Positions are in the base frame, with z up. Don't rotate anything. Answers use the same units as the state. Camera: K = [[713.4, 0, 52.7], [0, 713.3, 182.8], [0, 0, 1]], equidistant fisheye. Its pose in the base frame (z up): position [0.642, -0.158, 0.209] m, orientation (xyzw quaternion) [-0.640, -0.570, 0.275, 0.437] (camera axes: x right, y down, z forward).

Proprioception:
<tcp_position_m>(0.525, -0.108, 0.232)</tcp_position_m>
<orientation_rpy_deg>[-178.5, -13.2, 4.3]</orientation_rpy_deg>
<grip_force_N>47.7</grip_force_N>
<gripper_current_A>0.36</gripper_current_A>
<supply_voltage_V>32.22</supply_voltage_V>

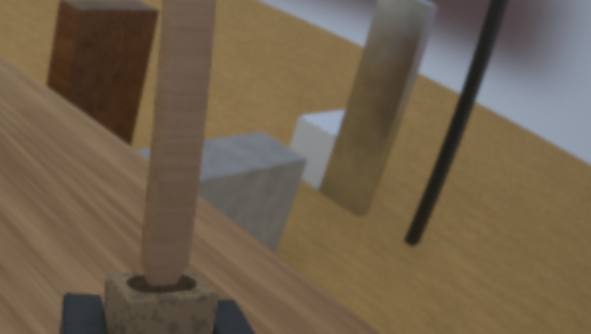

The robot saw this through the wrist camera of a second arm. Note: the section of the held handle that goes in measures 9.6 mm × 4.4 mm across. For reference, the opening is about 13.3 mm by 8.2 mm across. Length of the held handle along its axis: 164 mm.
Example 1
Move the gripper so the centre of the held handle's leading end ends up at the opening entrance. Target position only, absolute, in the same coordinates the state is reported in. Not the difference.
(0.525, -0.108, 0.232)

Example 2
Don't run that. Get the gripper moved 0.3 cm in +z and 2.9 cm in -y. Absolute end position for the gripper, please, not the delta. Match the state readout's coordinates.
(0.525, -0.137, 0.235)
